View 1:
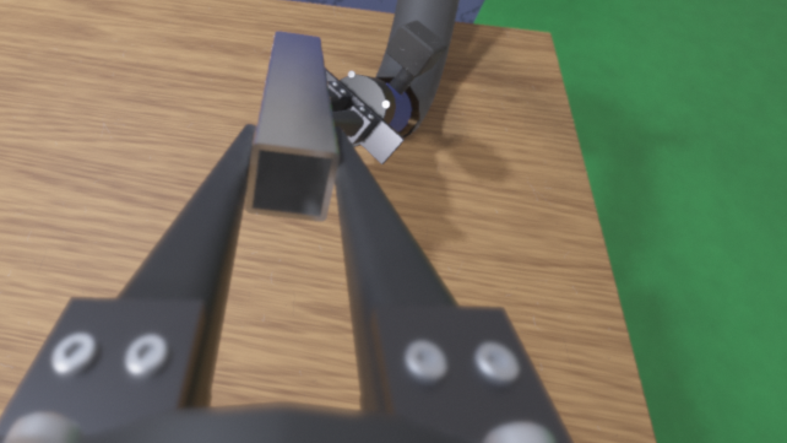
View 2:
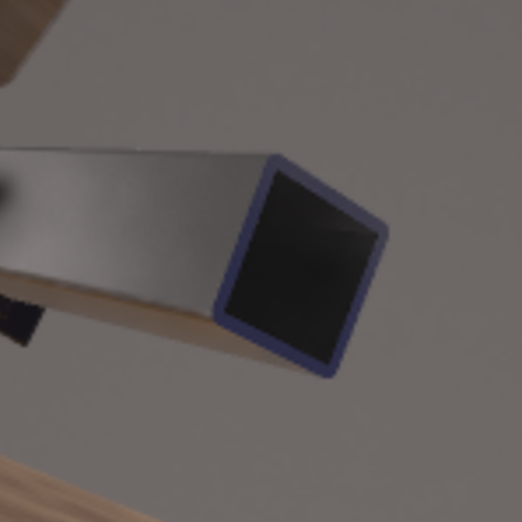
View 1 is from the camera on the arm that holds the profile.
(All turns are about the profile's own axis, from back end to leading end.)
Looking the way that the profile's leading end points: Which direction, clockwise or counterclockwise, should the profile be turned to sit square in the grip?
Counterclockwise
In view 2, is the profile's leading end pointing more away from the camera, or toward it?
Toward
